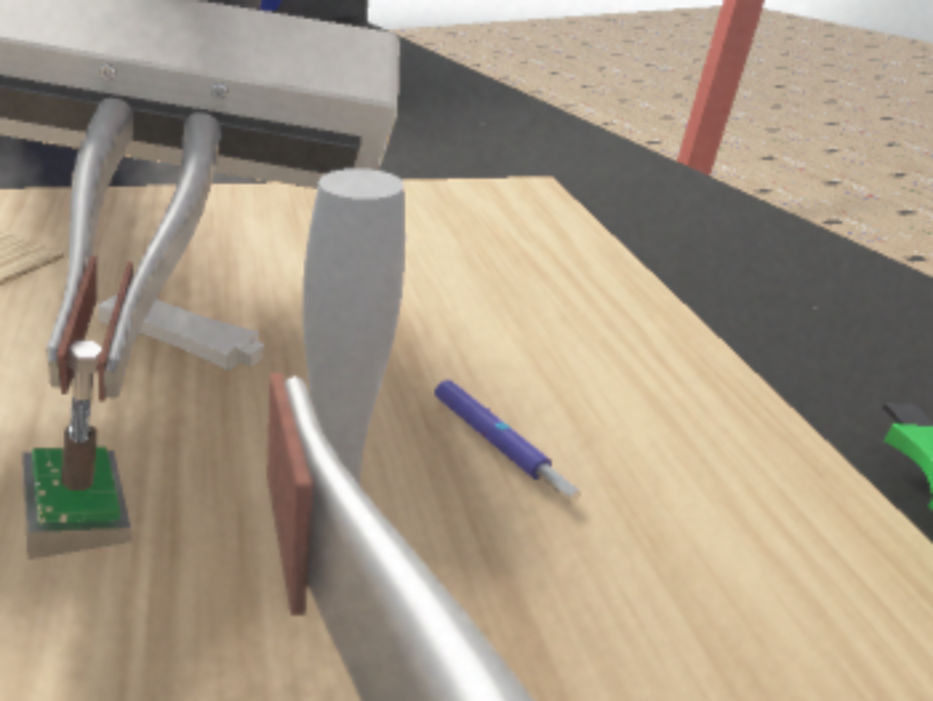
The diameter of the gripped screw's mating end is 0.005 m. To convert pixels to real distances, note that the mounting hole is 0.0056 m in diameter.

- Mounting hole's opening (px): (81, 432)
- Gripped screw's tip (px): (78, 436)
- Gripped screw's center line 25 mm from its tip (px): (85, 351)
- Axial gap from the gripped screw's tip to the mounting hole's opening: 1 mm
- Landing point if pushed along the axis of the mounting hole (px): (78, 441)
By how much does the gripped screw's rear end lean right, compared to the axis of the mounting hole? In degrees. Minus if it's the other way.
+0.1
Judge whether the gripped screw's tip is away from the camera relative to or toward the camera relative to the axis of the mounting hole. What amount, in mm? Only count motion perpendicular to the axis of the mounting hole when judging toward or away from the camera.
Toward, 4 mm
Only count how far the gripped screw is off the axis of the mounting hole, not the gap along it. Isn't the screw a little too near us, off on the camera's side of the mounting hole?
Yes
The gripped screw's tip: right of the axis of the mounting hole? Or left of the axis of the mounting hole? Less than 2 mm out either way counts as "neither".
neither
